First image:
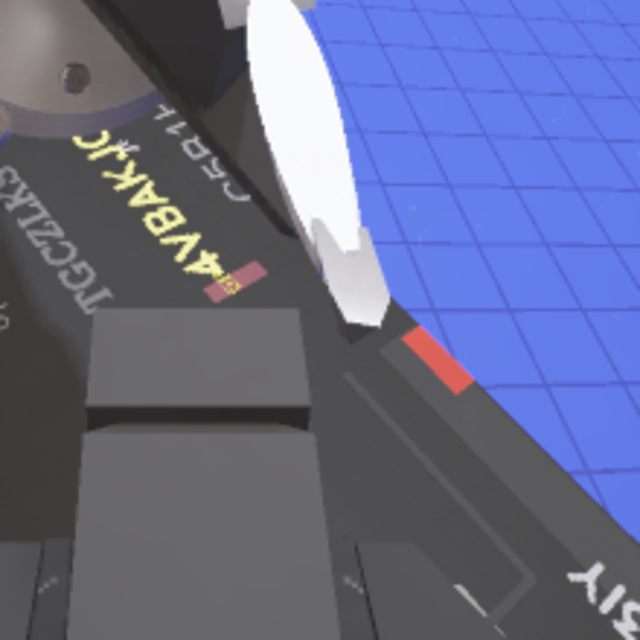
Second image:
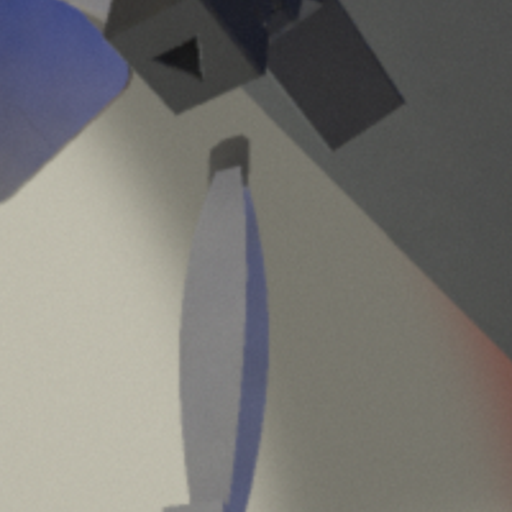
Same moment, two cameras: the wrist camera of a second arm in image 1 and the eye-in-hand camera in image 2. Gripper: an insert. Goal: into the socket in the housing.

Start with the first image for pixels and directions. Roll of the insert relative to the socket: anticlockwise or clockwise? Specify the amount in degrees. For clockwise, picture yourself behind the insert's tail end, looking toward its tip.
14 degrees clockwise
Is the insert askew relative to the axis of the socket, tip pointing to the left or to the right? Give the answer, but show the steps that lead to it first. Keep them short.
Tip at (359,331)
30 mm back along its center line: (287,72)
If it were straight, that would be at (306,47)
The difference has a component of 21.5 px to the left
At about 11.31 px/mm, that's 21.5 / 11.31 = 1.9 mm
Its tail end leans asin(1.9 / 30) = 4° that way, so its tip points to the right
Final answer: right
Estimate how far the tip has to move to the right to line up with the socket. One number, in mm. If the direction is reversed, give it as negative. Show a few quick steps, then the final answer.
Tip at (359,331), socket at (195,363)
Gap along the axis ≈ 1.8 mm
Pushed straight in, it lands at (364,355)
Its miss has a component of 168.9 px to the right
Scale that way ≈ 16.21 px/mm
Offset = 168.9 / 16.21 = 10.4 mm
Final answer: -10.4
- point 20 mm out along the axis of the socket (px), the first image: (190,144)
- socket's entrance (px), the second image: (184,59)
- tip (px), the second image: (234,141)
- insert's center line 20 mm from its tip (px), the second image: (227,287)
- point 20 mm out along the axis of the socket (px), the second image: (158,216)
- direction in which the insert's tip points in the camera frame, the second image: [0.07, -0.75, 0.65]
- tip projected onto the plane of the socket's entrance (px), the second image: (235,129)
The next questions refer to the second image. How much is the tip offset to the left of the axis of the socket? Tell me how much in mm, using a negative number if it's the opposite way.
-6.1
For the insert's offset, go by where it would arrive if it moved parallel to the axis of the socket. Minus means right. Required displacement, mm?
6.1 mm
